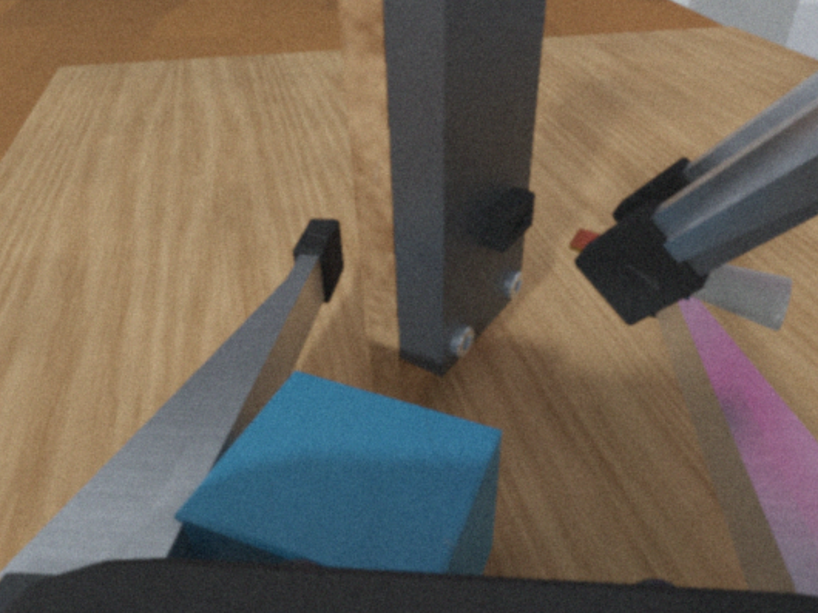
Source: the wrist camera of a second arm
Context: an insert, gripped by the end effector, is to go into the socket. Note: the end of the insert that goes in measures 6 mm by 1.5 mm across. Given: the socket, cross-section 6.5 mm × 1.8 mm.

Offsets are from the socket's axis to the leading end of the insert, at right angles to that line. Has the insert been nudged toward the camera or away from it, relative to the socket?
Toward it
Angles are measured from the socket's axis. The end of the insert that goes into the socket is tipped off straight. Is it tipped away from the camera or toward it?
toward
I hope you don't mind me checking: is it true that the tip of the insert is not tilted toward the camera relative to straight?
No
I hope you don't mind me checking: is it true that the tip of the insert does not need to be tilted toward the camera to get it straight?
Yes
